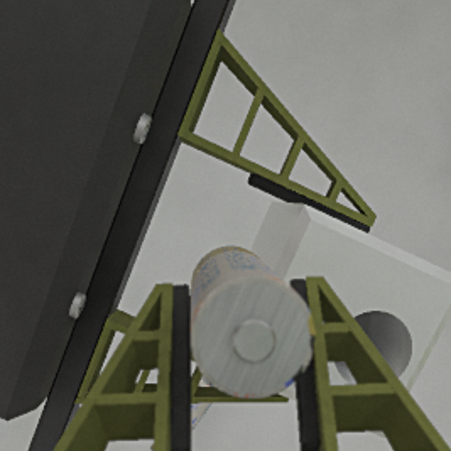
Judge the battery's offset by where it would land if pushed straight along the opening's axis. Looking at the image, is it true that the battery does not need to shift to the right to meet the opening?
No
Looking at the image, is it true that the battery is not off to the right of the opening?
Yes
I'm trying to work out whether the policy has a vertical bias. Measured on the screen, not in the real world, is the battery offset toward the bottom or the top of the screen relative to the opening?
Top
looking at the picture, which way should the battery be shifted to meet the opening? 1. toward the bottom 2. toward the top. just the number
1
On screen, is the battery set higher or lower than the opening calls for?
higher
